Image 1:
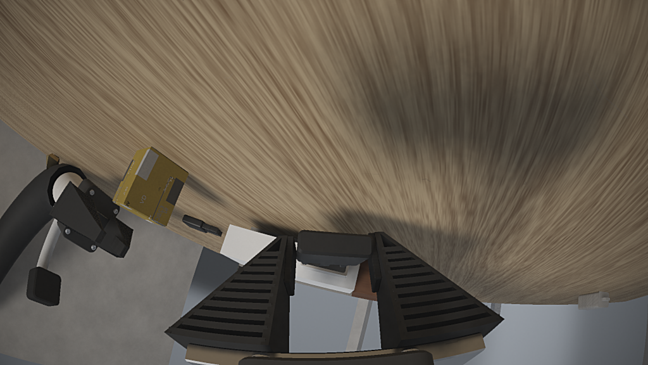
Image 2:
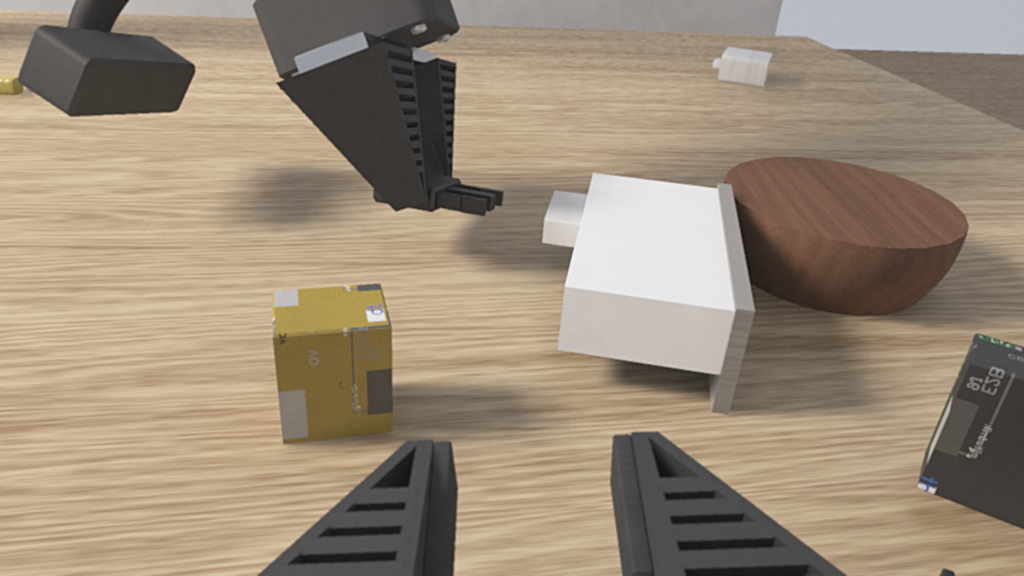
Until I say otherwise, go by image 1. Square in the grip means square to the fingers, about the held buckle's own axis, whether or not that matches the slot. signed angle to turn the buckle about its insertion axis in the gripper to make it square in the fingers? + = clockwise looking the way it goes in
-5°
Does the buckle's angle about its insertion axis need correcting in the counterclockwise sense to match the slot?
No.
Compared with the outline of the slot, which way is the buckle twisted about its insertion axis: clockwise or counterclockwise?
It's twisted counterclockwise.
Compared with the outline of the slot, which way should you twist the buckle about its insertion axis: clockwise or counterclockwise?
Twist it clockwise.
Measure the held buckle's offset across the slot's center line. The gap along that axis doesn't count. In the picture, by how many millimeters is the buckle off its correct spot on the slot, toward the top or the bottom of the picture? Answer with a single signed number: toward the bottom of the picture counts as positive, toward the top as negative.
+1.8 mm
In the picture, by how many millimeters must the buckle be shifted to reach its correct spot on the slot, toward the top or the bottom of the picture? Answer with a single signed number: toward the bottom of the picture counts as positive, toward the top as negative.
-1.8 mm
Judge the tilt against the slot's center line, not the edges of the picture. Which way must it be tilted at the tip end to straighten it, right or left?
right
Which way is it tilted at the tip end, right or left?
left
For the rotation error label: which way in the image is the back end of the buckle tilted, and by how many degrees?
Right, 8°
